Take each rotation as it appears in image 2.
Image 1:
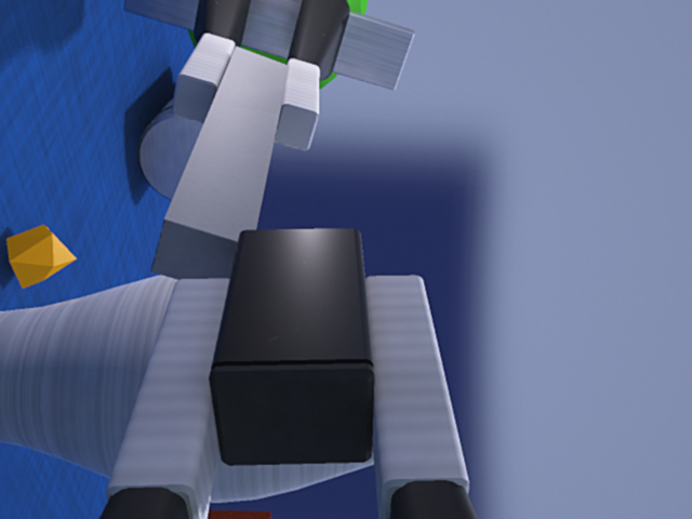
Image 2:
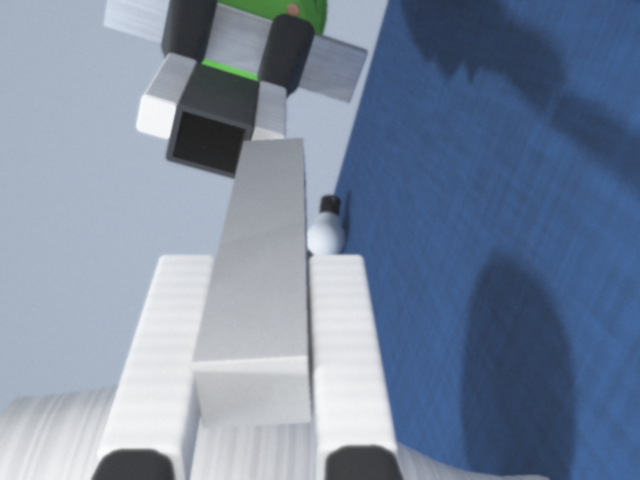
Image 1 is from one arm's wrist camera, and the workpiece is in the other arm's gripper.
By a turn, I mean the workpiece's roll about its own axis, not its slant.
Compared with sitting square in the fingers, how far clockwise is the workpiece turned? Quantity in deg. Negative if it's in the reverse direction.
-3.9
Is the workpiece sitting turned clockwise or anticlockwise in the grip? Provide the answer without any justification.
Anticlockwise
